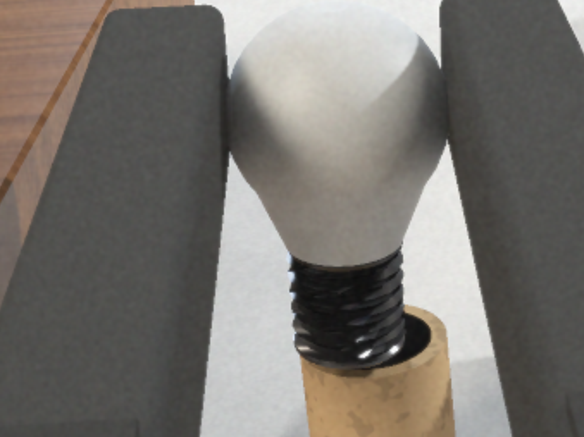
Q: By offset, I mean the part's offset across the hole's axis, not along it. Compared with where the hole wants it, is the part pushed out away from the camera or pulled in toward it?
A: Pulled in
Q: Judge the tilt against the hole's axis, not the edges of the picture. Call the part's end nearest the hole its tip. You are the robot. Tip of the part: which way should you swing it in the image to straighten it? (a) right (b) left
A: a
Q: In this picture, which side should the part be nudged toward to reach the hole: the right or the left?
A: It should be nudged toward the right.
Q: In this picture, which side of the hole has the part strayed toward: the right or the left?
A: It has strayed toward the left.
